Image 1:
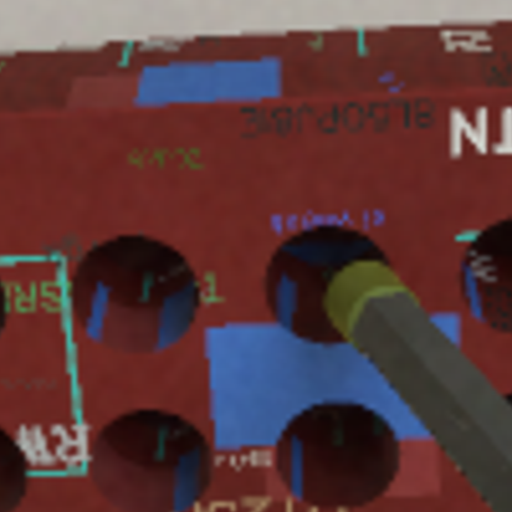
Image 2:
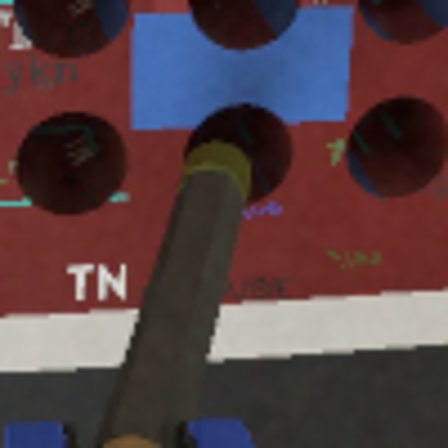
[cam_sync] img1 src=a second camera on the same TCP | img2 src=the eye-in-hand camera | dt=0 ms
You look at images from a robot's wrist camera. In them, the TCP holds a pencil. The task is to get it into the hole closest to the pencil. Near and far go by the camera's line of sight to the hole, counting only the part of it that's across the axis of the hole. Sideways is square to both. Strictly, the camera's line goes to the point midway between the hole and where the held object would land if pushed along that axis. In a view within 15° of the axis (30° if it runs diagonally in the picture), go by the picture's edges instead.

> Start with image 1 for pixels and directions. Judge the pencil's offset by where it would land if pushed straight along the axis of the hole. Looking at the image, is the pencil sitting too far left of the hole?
No
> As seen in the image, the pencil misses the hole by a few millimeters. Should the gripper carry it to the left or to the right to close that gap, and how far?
To the left, 3.5 mm
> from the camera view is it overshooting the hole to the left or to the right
to the right
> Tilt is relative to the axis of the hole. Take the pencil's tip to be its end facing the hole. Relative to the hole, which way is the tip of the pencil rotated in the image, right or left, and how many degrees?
Left, 18 degrees
